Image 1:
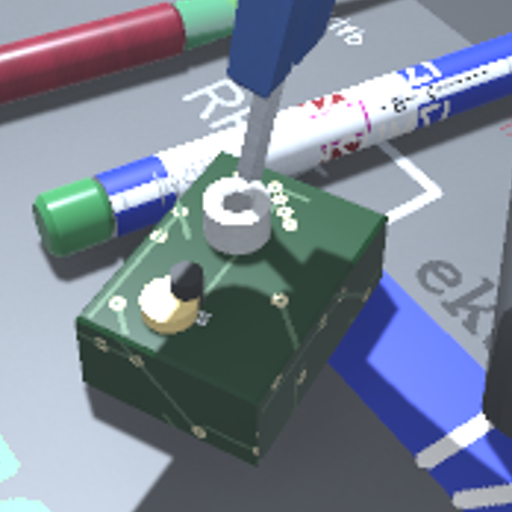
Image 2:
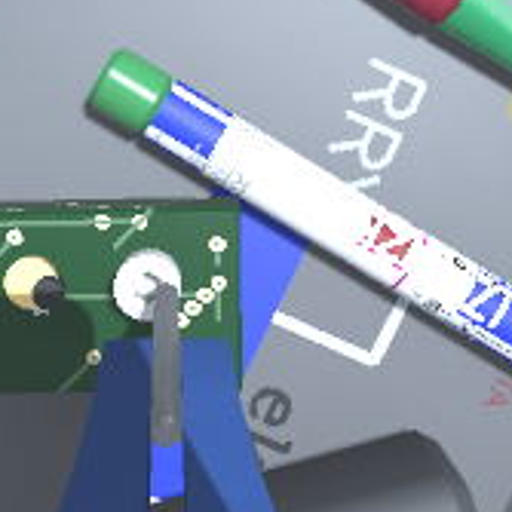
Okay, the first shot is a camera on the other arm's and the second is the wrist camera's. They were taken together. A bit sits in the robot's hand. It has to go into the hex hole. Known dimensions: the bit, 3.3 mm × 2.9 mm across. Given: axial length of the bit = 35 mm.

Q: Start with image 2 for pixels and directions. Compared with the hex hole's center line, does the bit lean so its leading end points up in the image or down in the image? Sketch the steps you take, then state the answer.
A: Leading end at [166, 293]
30 mm back along its center line: [166, 410]
If it were straight, that would be at [160, 359]
The difference has a component of 51.8 px down in the image
At about 10.27 px/mm, that's 51.8 / 10.27 = 5.0 mm
Its back end leans asin(5.0 / 30) = 10° that way, so its leading end points up in the image
Answer: up
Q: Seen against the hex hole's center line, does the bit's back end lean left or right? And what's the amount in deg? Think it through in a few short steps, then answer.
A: Leading end at [166, 293]
30 mm back along its center line: [166, 410]
If it were straight, that would be at [160, 359]
The difference has a component of 6.5 px right
At about 10.67 px/mm, that's 6.5 / 10.67 = 0.6 mm
Its back end leans asin(0.6 / 30) = 1° that way, so its leading end points left
Answer: 1 deg right
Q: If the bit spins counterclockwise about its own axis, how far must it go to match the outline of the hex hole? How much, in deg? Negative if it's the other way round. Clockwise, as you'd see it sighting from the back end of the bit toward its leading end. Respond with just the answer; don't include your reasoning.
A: 1
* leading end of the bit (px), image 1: [248, 174]
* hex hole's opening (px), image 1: [237, 200]
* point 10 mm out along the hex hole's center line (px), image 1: [236, 138]
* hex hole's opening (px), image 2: [147, 288]
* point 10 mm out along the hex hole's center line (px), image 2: [144, 305]
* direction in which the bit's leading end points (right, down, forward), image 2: [0.03, -0.35, 0.94]
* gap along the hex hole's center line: 2.5 mm
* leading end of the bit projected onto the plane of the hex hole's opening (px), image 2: [167, 289]
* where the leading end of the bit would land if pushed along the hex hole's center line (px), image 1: [248, 189]
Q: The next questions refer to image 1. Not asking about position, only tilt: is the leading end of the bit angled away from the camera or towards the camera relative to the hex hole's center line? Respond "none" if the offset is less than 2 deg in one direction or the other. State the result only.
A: away
